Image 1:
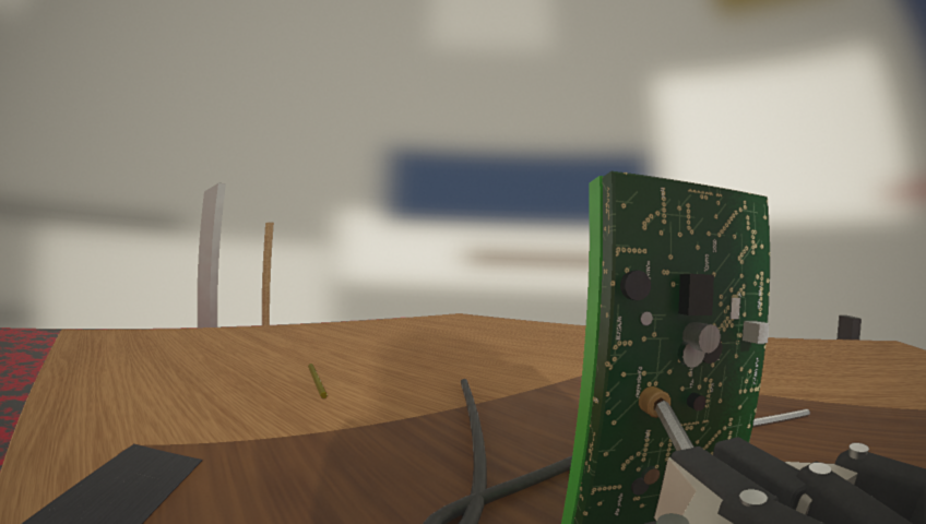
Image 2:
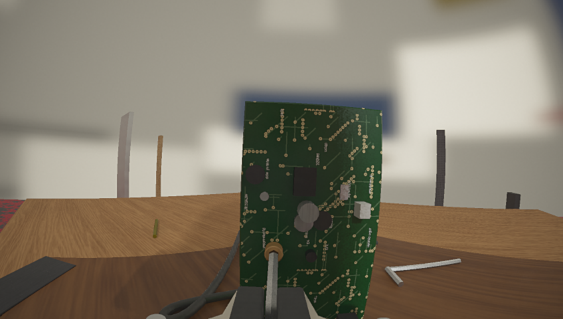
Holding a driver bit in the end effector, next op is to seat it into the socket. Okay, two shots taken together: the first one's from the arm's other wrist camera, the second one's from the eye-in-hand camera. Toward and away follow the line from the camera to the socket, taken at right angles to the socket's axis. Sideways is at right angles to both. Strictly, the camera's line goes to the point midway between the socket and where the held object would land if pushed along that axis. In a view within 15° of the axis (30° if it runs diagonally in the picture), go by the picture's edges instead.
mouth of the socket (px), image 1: (659, 405)
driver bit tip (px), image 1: (661, 405)
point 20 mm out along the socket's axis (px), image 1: (702, 431)
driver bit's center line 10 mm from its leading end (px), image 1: (676, 433)
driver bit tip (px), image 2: (273, 255)
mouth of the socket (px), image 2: (273, 254)
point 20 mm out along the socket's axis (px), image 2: (272, 277)
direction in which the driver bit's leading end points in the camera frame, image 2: [0.02, -0.39, 0.92]
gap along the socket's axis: 1 mm
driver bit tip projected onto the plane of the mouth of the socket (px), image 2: (273, 254)
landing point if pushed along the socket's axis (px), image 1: (659, 404)
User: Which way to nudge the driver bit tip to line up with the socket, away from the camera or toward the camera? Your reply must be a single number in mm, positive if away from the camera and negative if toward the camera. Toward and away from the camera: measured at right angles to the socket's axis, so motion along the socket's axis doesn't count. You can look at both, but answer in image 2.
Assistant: 0
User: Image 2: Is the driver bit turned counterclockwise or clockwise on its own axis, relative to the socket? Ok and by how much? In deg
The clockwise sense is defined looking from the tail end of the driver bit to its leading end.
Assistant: counterclockwise, 1 degree
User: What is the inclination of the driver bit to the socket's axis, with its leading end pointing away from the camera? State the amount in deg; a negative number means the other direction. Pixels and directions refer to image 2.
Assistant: -24
